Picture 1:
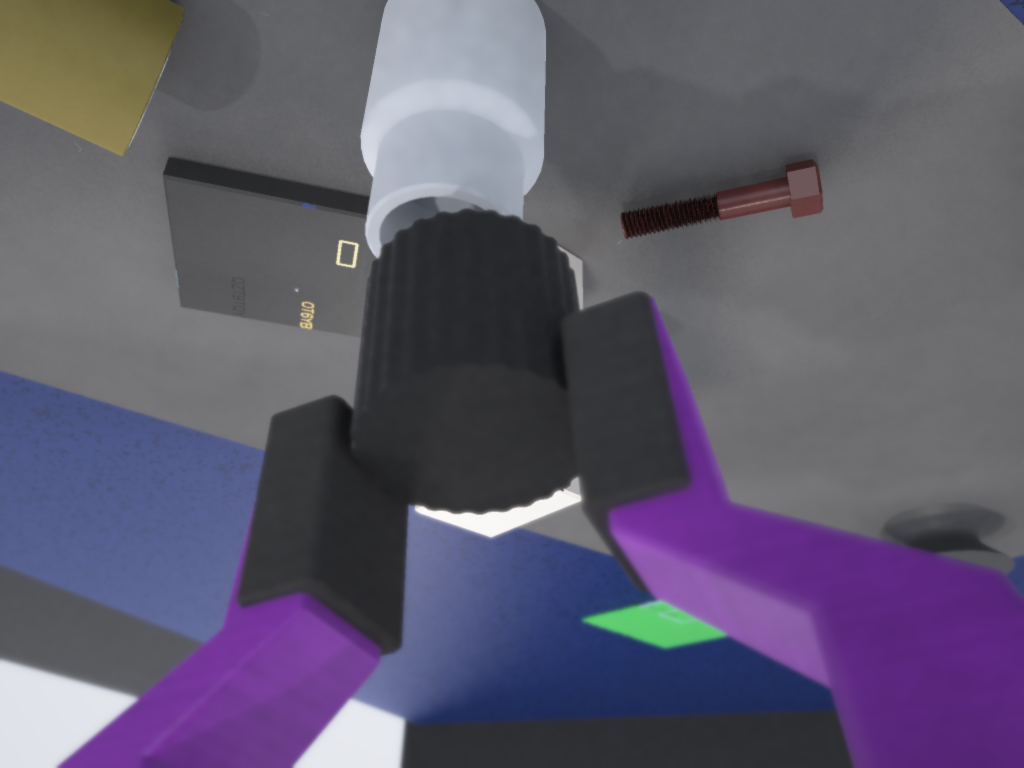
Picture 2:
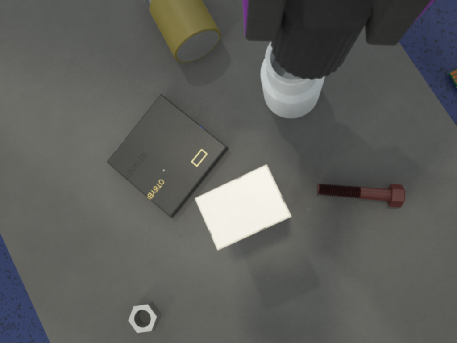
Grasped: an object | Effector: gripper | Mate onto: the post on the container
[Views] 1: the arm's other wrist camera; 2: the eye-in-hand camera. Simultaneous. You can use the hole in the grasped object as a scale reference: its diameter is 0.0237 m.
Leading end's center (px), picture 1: [472, 294]
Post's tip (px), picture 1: [443, 242]
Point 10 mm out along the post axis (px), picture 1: [437, 298]
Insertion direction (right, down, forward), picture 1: [0.03, -0.85, 0.52]
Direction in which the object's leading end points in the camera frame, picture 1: [-0.04, -0.75, 0.67]
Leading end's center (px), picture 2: [309, 44]
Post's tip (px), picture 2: [293, 56]
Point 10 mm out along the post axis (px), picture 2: [294, 46]
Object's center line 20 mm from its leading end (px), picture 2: [322, 9]
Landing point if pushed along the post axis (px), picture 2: [307, 56]
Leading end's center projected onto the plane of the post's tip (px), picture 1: [476, 232]
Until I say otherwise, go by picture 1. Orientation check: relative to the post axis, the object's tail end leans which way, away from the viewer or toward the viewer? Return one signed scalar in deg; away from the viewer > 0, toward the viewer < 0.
-11
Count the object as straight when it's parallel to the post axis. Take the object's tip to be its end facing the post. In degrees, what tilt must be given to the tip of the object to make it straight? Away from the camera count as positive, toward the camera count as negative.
-11°
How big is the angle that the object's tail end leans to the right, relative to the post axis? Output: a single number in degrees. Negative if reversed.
3
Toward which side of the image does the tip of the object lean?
Left
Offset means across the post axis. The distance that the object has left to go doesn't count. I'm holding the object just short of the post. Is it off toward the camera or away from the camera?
It's off toward the camera.
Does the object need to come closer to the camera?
No.
